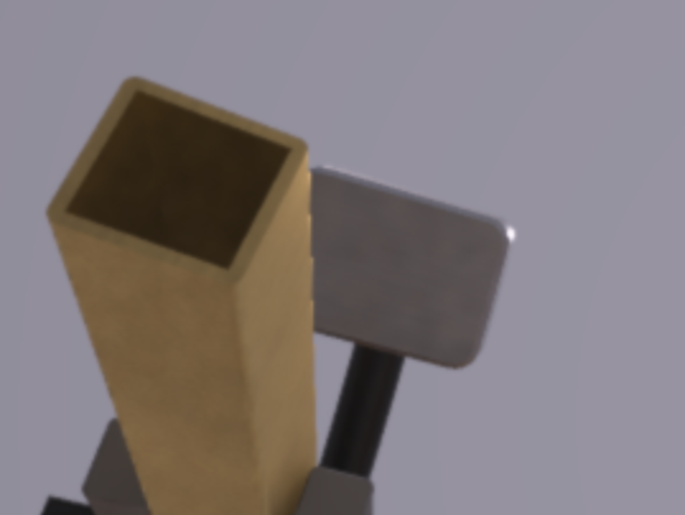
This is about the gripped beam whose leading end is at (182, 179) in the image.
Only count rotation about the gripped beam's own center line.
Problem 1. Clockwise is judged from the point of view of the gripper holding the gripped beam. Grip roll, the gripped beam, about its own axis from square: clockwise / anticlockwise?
Anticlockwise
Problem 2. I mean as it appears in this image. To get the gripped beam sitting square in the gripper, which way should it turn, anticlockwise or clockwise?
Anticlockwise
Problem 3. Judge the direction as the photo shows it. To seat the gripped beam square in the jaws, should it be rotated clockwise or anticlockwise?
Anticlockwise
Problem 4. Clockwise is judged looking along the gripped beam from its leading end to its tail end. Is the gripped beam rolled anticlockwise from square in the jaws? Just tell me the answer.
No
